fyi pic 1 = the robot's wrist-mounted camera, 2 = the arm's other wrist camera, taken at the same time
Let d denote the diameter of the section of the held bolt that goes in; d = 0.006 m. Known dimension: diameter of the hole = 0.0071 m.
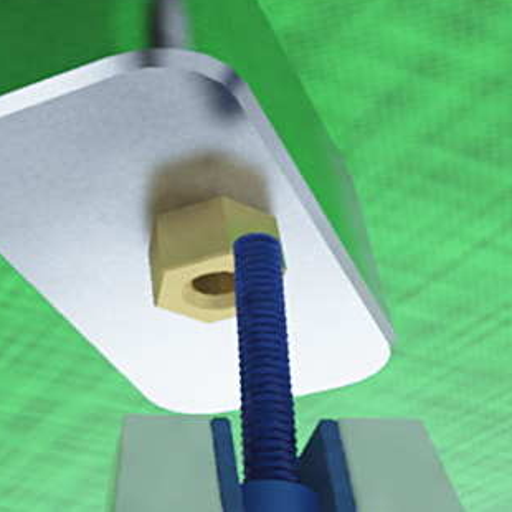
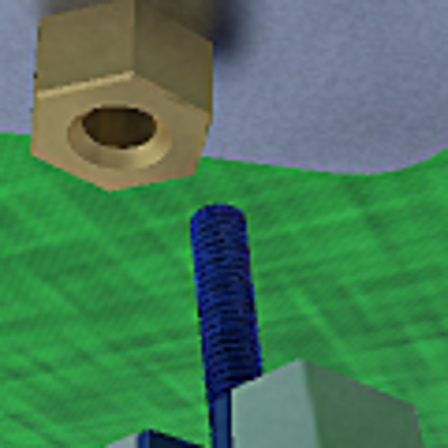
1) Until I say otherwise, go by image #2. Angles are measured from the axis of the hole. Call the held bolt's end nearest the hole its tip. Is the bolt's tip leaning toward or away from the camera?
It's leaning away from the camera.

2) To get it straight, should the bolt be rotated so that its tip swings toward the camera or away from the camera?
Toward the camera

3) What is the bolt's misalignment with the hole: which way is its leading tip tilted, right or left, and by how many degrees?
Left, 5 degrees

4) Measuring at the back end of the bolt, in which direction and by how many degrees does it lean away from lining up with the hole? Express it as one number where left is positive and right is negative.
-5°

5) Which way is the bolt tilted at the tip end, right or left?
Left

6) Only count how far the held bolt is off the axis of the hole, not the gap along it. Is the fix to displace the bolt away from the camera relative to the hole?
No

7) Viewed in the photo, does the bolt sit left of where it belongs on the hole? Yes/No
No

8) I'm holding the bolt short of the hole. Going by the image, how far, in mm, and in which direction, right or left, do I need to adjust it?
9.9 mm, left
